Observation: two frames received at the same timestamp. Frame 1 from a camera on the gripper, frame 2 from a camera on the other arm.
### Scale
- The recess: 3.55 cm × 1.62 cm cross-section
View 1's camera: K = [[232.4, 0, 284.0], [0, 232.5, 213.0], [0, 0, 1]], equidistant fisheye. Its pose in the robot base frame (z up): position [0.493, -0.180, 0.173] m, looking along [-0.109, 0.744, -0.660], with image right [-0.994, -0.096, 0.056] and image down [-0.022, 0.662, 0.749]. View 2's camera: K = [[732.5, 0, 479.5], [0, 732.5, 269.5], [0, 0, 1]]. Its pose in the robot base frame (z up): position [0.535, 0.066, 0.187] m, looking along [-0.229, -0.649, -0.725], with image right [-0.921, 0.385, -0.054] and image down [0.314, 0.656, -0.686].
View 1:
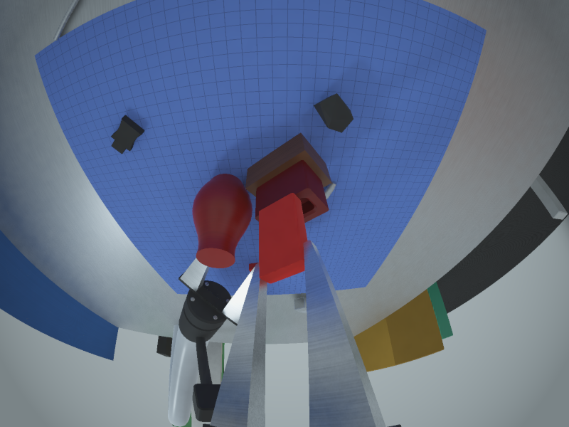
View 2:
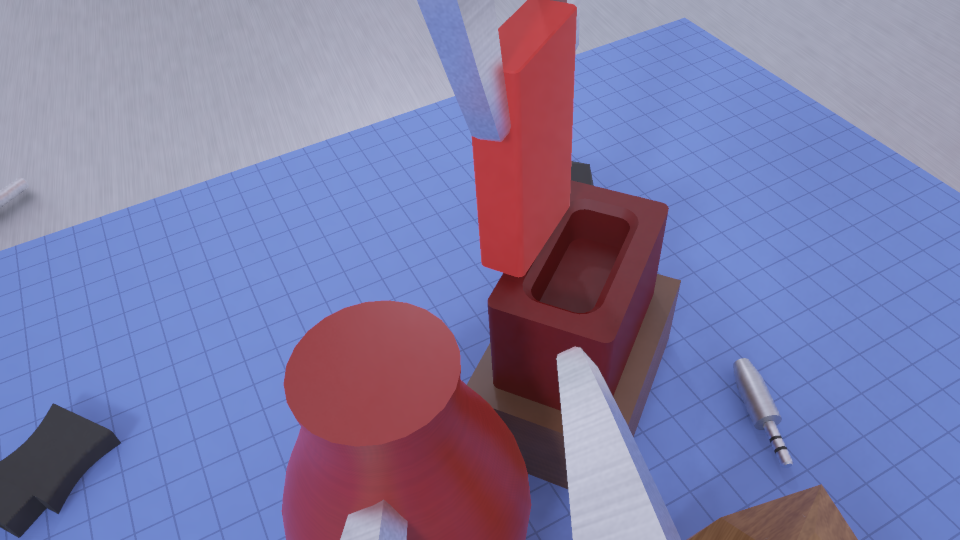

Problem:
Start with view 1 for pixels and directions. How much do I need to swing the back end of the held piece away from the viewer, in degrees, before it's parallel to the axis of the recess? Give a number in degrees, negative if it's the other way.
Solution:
2
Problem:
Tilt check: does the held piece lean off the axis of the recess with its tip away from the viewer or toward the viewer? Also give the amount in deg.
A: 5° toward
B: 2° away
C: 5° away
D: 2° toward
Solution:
B
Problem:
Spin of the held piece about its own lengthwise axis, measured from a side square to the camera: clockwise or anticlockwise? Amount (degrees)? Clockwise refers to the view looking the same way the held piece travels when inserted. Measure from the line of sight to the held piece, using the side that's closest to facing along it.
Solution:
32° anticlockwise
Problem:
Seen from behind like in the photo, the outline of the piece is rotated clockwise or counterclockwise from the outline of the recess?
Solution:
clockwise
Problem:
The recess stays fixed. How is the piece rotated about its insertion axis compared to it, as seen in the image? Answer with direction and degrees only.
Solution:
clockwise 3 degrees
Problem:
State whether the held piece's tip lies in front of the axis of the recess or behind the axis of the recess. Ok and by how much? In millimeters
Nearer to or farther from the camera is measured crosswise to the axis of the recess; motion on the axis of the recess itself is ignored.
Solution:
11.9 mm in front
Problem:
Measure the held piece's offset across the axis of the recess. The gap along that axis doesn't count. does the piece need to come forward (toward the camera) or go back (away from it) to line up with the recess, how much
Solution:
back, 11.9 mm
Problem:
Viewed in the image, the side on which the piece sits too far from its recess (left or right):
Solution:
Left
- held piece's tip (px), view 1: (279, 206)
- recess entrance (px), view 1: (291, 214)
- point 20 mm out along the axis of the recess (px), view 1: (294, 235)
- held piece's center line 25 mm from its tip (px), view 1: (281, 233)
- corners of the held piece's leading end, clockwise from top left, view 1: (258, 211), (292, 191), (301, 201), (267, 219)
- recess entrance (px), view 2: (582, 252)
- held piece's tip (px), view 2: (527, 233)
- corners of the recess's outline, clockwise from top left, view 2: (576, 200), (634, 215), (590, 311), (526, 292)
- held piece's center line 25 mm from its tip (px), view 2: (525, 153)
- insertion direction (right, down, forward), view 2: [0.05, 0.69, 0.73]
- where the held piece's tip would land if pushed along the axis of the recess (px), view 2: (527, 238)
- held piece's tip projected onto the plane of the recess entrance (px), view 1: (279, 204)
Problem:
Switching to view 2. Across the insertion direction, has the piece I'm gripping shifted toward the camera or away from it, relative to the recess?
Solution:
It has shifted away from the camera.
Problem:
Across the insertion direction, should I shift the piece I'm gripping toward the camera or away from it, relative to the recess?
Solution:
I should shift it toward the camera.
